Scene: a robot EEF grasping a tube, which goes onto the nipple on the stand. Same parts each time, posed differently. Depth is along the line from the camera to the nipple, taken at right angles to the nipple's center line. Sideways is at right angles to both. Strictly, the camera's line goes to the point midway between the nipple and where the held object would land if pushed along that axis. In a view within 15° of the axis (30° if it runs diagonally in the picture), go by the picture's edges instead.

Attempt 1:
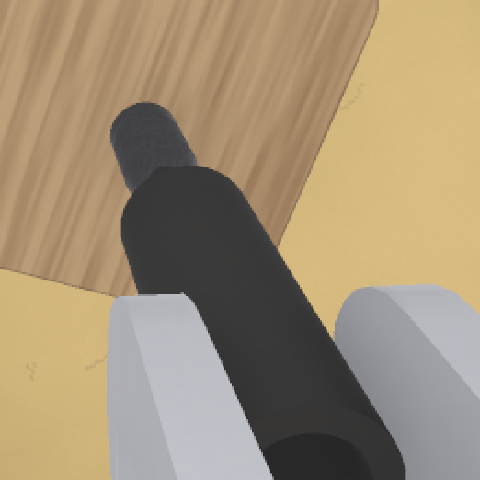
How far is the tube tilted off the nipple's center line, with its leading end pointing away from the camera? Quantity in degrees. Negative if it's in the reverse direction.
0
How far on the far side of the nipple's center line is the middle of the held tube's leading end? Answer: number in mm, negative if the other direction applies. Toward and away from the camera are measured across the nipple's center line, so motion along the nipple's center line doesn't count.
0.0
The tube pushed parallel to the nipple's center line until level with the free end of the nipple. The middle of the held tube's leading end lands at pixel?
(166, 183)

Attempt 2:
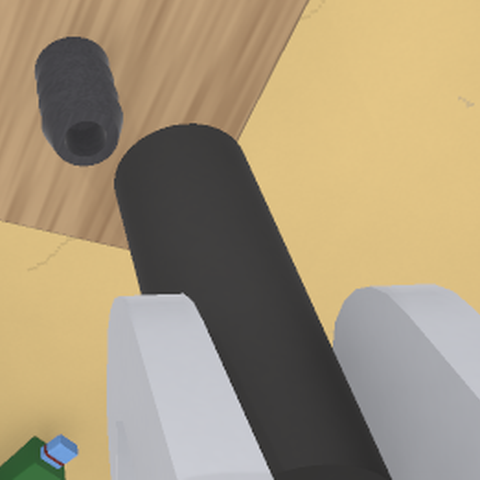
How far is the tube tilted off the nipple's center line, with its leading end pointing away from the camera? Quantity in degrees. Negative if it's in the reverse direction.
-4
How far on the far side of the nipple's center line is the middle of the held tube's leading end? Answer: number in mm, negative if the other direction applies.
5.0
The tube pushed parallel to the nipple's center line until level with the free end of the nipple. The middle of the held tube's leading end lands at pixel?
(173, 157)

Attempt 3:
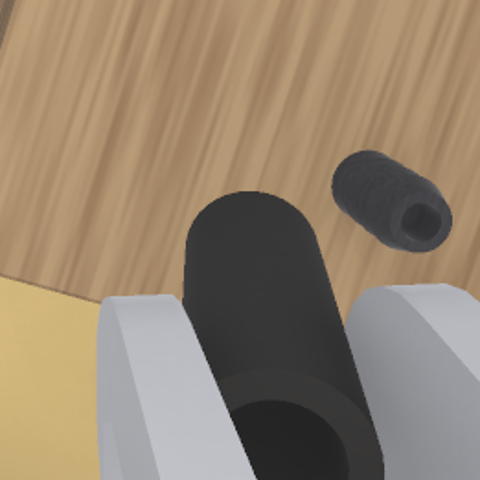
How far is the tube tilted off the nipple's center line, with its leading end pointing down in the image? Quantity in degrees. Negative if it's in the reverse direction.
-2
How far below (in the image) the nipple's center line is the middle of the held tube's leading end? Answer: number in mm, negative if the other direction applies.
2.0
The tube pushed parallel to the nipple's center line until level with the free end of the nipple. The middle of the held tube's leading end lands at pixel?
(243, 242)

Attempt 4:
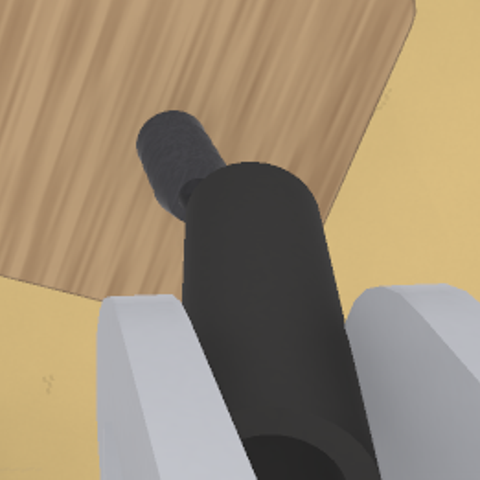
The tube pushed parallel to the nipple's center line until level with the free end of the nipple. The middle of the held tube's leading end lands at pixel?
(237, 194)
